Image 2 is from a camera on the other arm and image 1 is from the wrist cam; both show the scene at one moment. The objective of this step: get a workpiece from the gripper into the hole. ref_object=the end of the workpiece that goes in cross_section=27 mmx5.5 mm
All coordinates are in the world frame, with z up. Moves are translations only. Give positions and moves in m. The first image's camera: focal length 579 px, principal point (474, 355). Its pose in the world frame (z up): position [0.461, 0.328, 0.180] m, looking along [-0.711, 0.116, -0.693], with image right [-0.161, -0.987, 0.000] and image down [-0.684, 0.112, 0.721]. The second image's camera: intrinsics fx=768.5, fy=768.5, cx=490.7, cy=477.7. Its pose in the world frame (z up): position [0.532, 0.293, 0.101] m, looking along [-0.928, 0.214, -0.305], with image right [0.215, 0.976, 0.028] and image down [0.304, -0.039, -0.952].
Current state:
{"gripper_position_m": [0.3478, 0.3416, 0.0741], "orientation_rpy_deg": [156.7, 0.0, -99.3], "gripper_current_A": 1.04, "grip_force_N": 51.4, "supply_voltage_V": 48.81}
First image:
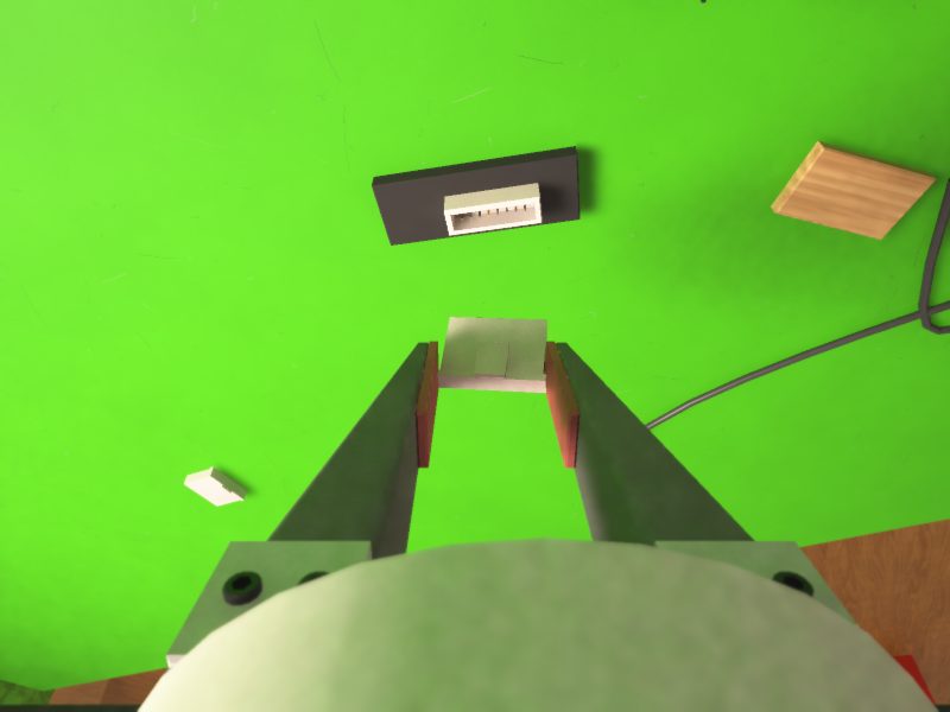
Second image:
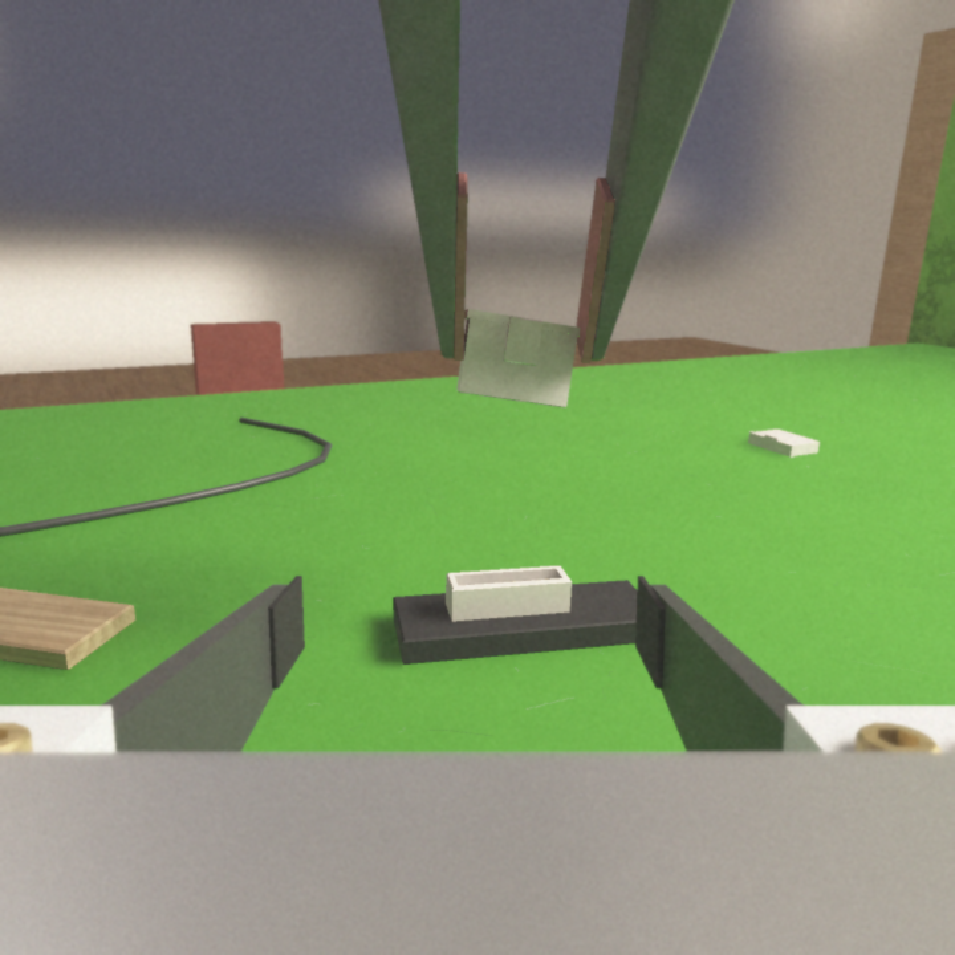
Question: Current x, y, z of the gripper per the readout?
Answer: [0.3478, 0.3416, 0.0741]
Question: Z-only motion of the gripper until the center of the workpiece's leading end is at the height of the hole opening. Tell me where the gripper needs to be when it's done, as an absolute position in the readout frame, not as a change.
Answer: [0.3478, 0.3416, 0.0284]
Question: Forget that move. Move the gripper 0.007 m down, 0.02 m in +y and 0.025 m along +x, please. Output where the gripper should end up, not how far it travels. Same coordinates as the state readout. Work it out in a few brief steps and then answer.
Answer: Now at [0.3478, 0.3416, 0.0741]
Move by [0.0250, 0.0200, -0.0070]
x: 0.3478 + 0.0250 = 0.3728
y: 0.3416 + 0.0200 = 0.3616
z: 0.0741 - 0.0070 = 0.0671
Final answer: [0.3728, 0.3616, 0.0671]
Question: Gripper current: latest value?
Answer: 1.04 A
